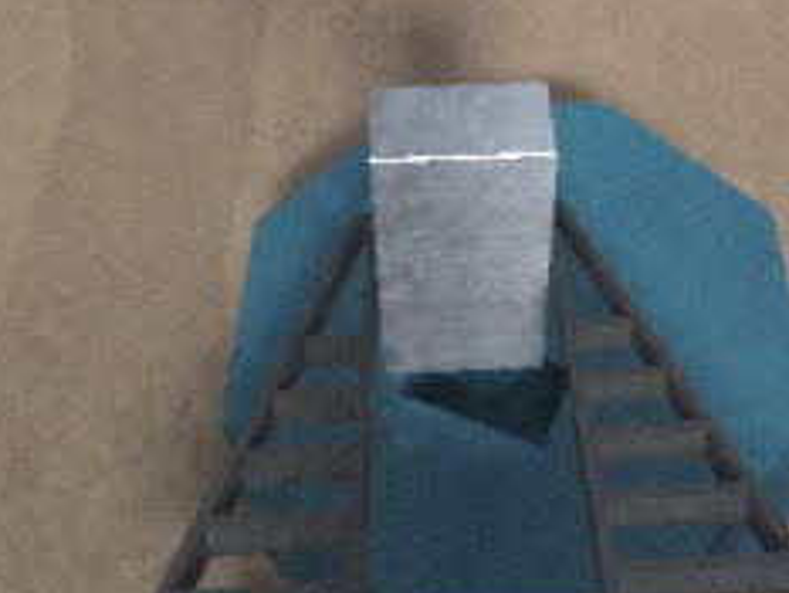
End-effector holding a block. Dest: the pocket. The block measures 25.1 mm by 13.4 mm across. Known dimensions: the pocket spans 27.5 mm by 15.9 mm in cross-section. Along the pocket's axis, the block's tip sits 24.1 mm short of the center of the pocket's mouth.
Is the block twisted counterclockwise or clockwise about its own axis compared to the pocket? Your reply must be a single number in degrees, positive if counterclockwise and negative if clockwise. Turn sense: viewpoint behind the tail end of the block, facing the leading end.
26

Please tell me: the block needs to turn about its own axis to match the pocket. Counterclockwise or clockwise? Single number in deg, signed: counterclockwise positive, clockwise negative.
-26

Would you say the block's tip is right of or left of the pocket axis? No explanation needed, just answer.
left

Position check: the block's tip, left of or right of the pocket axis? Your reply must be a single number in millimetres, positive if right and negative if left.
-4.0

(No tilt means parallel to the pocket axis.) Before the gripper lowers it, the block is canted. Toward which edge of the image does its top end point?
Right

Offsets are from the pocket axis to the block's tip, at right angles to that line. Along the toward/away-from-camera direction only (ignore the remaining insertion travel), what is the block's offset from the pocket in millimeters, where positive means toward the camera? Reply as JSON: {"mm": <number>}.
{"mm": 6.7}

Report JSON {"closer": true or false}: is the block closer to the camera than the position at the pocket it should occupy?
{"closer": true}
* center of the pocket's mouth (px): (487, 377)
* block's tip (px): (461, 333)
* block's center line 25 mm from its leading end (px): (461, 239)
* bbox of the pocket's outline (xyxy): [399, 317, 573, 442]
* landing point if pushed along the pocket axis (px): (466, 412)
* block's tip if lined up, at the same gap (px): (483, 297)
